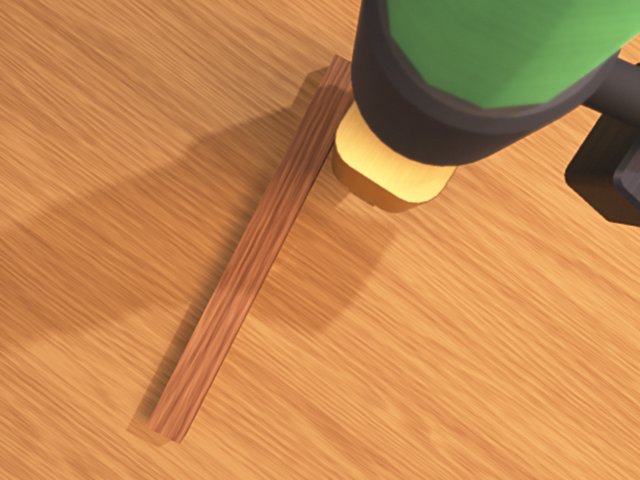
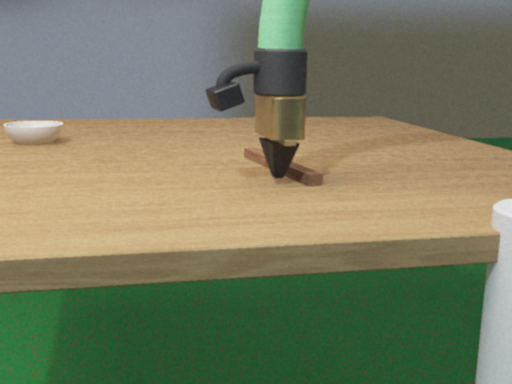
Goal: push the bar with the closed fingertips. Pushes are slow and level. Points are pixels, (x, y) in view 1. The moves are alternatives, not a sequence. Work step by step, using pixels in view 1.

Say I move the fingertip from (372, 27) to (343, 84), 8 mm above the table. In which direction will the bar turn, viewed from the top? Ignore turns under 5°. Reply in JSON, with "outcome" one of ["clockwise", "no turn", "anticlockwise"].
Center of mass: (259, 247)
The line of the push goes through the center of mass.
That leaves almost no lever to turn it.
Answer: {"outcome": "no turn"}

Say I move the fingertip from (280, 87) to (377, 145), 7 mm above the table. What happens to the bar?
Center of mass: (259, 247)
Looking along the push, its line passes 79 mm left of the center of mass.
Pushing on the left turns it clockwise.
Answer: It slides, and turns clockwise by about 20° (seen from above).

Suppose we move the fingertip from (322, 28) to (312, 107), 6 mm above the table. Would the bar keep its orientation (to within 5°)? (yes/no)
Center of mass: (259, 247)
Looking along the push, its line passes 18 mm left of the center of mass.
The fingertip meets that side 71° from head-on, so it slides along it, and the force ends up near the center of mass.
Answer: yes

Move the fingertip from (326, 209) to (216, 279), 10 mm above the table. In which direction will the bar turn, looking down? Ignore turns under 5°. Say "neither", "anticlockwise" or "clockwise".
Center of mass: (259, 247)
Looking along the push, its line passes 2 mm left of the center of mass.
That leaves almost no lever to turn it.
Answer: neither
